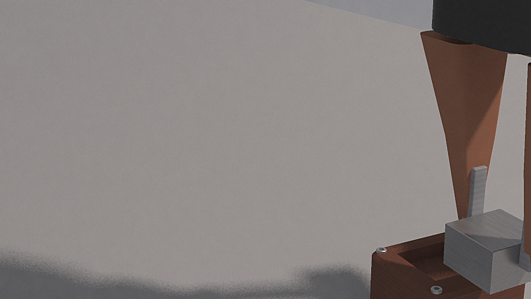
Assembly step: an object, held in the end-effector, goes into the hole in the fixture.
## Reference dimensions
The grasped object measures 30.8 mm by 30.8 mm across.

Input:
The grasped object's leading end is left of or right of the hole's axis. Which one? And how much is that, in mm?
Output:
23.7 mm right

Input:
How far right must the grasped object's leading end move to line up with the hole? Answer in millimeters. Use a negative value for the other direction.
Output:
-23.7

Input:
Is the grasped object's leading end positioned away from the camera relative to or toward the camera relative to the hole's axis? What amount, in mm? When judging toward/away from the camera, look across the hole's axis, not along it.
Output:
35.5 mm toward

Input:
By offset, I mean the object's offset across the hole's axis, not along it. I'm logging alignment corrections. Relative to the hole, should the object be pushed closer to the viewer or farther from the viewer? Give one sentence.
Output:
It should be pushed farther from the viewer.

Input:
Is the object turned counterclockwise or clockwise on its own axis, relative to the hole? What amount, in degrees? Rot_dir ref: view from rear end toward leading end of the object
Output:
1° clockwise

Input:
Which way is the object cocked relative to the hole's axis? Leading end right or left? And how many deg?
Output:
1° right

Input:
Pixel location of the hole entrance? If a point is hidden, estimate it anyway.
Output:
[442, 256]

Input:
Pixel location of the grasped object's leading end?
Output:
[493, 270]

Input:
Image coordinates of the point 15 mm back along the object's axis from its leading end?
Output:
[495, 239]

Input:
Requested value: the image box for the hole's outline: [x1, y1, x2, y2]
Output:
[396, 237, 489, 278]

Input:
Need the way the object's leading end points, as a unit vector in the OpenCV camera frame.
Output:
[0.03, 0.94, 0.35]

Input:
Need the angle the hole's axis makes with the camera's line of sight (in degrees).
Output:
63

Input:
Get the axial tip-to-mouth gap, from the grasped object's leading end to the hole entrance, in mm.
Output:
14.3

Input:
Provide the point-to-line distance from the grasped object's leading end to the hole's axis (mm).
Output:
42.6
